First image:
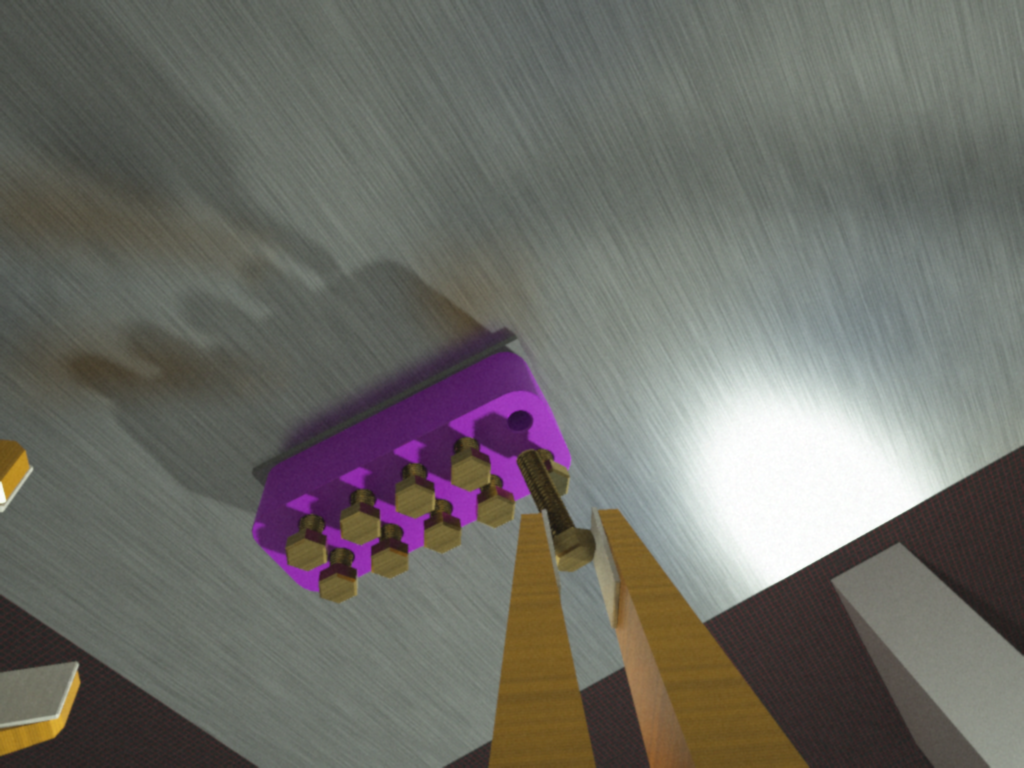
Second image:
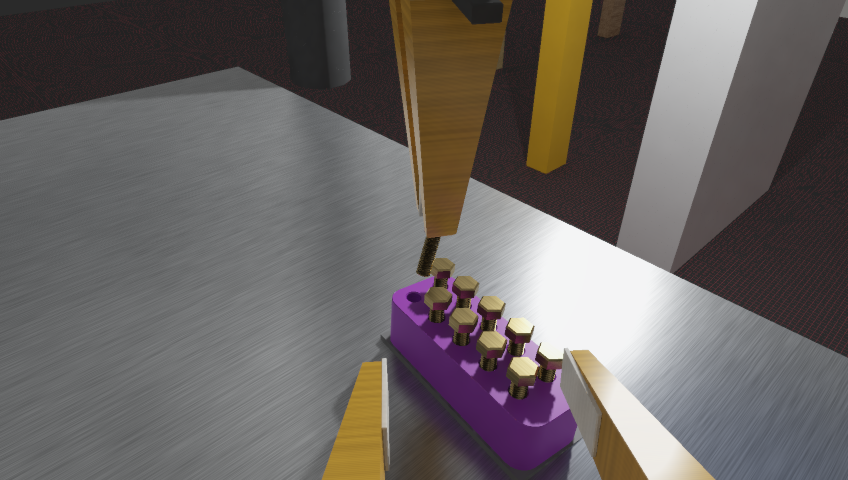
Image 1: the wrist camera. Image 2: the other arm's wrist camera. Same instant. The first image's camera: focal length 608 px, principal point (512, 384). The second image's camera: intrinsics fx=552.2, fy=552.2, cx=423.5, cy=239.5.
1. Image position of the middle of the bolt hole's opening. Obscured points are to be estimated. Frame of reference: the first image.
(519, 421)
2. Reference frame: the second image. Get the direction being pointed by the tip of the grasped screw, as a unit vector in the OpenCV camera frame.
[-0.25, 0.92, 0.31]
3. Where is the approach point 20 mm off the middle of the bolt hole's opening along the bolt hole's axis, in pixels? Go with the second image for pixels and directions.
(416, 266)
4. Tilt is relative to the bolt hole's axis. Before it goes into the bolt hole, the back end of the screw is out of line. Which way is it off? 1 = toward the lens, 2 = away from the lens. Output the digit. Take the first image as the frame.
2
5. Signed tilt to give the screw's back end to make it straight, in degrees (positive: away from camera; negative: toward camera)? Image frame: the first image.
-16°
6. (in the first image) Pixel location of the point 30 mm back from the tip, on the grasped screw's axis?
(564, 534)
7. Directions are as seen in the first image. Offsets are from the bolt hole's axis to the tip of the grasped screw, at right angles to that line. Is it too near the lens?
No
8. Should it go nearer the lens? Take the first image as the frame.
Yes
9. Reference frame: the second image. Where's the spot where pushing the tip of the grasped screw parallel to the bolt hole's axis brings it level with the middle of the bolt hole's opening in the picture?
(421, 296)
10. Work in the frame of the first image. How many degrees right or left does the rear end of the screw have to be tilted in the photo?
6° left.
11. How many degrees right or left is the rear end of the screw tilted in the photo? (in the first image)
6° right.
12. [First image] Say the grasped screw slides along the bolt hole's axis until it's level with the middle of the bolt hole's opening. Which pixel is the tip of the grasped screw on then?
(518, 431)
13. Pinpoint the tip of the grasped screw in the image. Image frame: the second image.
(422, 273)
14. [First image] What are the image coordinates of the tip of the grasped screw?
(527, 457)
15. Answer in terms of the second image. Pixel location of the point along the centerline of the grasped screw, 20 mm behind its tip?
(432, 239)
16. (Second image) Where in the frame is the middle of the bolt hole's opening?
(414, 296)
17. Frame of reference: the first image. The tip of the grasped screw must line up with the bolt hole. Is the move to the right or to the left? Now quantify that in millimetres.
Right, 1 mm
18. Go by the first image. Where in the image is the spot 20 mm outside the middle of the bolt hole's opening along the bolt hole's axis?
(530, 455)
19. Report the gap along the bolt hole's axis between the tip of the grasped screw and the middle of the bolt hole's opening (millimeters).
15 mm
